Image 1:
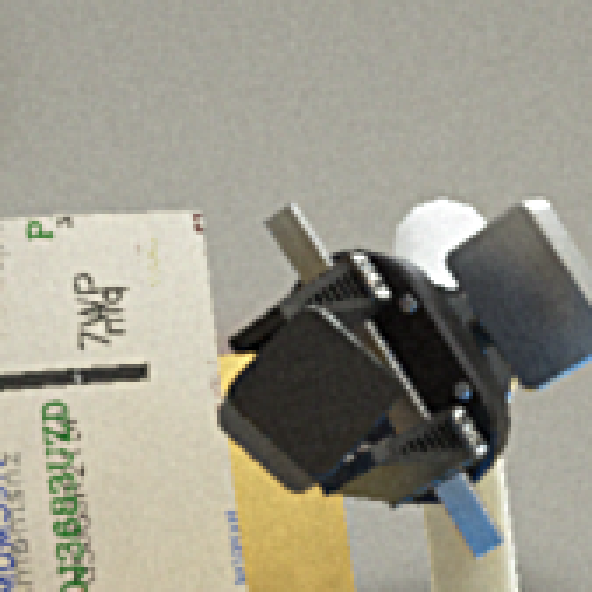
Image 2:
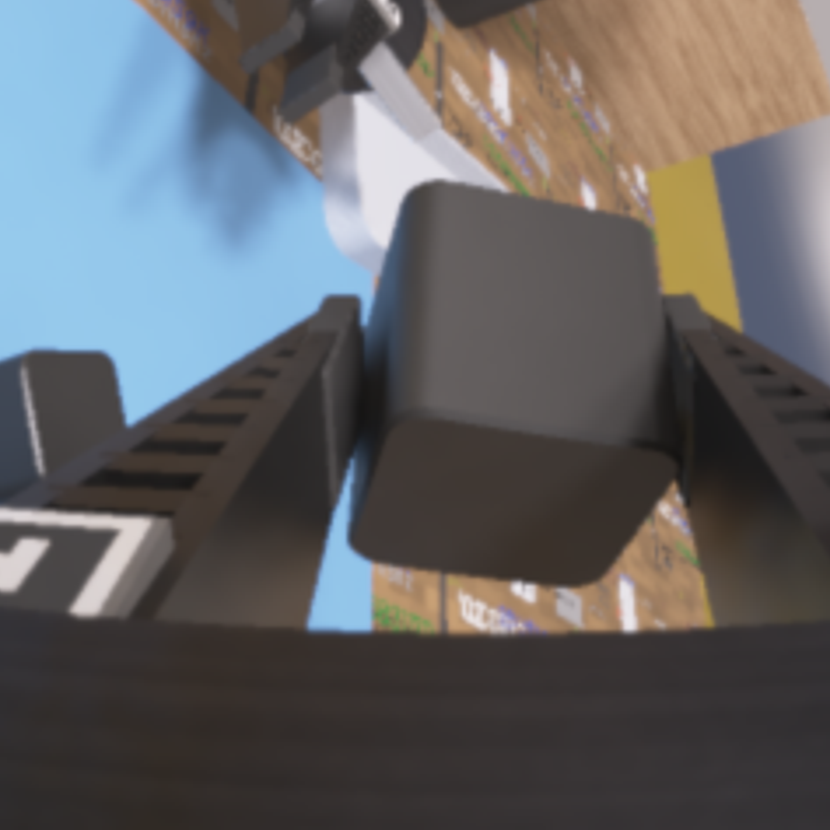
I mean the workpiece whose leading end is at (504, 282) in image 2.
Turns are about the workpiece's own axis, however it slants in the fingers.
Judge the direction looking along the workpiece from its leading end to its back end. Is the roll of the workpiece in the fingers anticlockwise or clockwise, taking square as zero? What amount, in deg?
anticlockwise, 16°

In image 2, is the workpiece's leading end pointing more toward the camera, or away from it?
away
